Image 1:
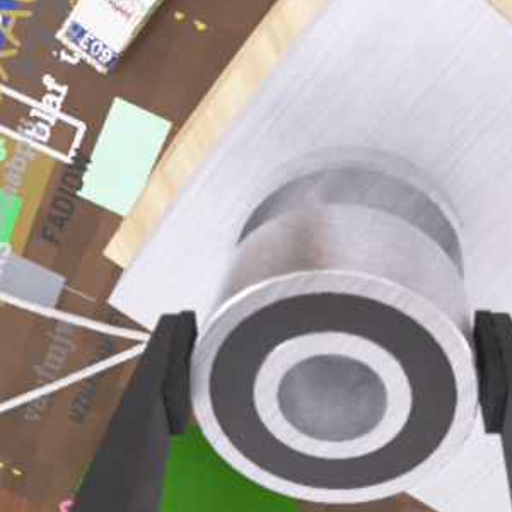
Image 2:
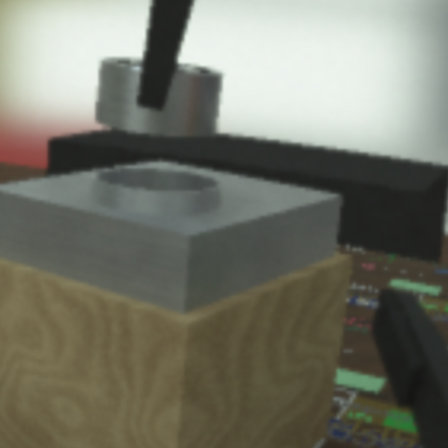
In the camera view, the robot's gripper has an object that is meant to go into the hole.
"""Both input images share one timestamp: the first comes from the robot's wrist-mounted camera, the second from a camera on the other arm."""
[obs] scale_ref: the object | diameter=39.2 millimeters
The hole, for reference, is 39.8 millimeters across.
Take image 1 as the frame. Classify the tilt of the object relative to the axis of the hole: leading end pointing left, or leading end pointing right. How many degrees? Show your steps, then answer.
Leading end at (340, 321)
10 mm back along its center line: (336, 359)
If it were straight, that would be at (338, 356)
The difference has a component of 2.5 px left
At about 7.04 px/mm, that's 2.5 / 7.04 = 0.4 mm
Its back end leans asin(0.4 / 10) = 2° that way, so its leading end points right
So: right, 2°
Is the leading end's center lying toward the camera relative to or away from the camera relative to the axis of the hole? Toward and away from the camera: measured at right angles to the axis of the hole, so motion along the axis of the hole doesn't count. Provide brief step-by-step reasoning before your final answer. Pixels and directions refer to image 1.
Image 1: leading end at (340, 321), hole at (348, 277)
Image 2: leading end at (155, 125), hole at (157, 179)
Let g be the gap along the axis, d the offset away from image 1's camera, and s the offset to the right in image 1
s ≈ -1.1 mm
In image 1 it looks 6.7 mm out along the axis: 0.45 g + 0.89 d + 0.01 s = 6.7
In image 2 it looks 17.2 mm out along the axis: 0.98 g + 0.18 s = 17.2
Solving: g = 17.8 mm, d = -1.4 mm
So: toward
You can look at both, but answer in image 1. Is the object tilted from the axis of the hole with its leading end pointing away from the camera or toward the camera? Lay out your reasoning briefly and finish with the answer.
If it were straight, the object would be seen about 30° from end-on
It's seen about 33° from end-on
Its back end leans 33 - 30 = 3° away from the camera, so its leading end points toward the camera
So: toward
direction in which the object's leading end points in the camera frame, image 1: [0.05, -0.51, 0.86]
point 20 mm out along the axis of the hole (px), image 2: (160, 118)
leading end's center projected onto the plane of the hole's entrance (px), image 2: (152, 179)
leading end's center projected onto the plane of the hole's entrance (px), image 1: (341, 269)
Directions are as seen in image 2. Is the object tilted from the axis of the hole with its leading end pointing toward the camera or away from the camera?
away
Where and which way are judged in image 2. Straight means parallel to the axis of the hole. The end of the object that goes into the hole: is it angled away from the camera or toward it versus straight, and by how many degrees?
Away from the camera, 2°
